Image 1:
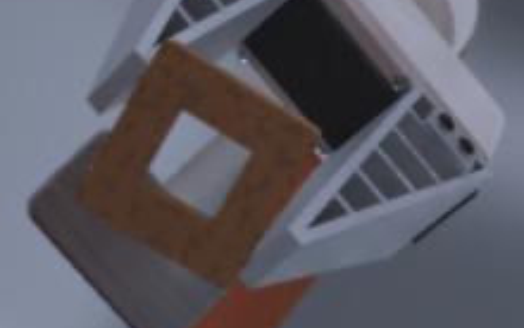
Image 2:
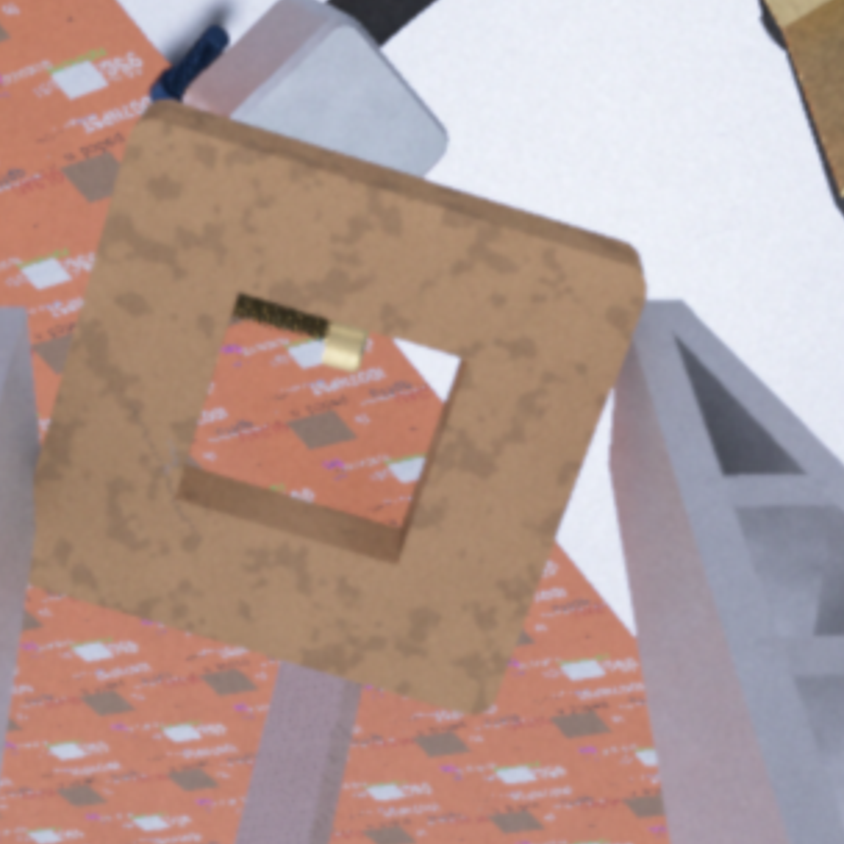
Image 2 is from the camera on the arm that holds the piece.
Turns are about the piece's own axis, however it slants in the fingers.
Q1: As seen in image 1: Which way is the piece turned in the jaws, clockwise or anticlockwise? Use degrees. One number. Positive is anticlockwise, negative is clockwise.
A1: 17.2
